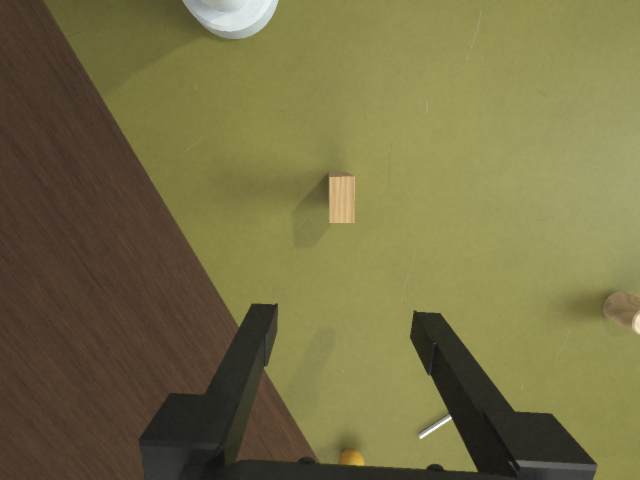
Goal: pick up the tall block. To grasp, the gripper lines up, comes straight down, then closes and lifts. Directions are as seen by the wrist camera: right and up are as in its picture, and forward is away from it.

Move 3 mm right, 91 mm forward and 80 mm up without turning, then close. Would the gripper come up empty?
No

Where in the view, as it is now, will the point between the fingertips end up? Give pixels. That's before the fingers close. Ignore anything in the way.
(339, 205)
